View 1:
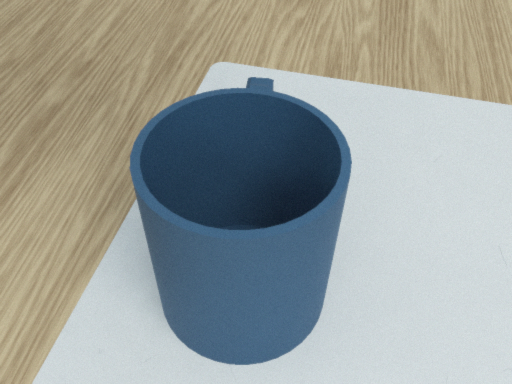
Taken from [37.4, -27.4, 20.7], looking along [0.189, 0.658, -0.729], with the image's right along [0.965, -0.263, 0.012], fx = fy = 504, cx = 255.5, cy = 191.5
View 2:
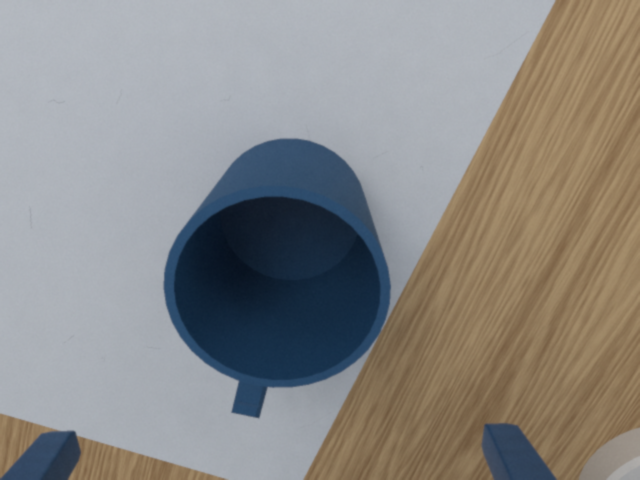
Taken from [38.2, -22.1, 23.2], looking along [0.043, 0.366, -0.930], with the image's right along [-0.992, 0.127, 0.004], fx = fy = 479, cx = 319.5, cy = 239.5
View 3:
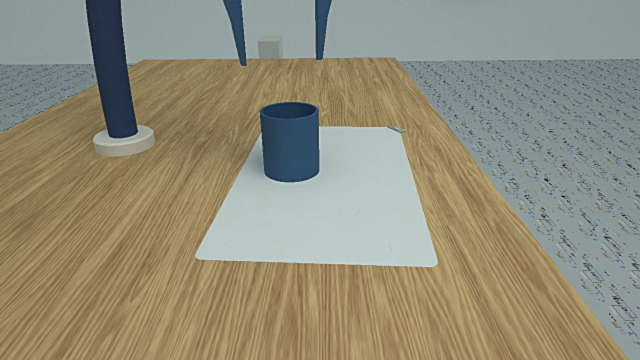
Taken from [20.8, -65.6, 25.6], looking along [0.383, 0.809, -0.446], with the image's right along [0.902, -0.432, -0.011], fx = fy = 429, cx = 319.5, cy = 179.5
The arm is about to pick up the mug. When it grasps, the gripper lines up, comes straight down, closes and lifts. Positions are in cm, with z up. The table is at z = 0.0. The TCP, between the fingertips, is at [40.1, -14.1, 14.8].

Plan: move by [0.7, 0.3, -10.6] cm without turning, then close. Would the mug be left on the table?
No.

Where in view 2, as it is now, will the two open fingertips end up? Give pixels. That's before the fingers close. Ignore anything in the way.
[177, 262] and [387, 258]

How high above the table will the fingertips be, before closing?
4.2 cm
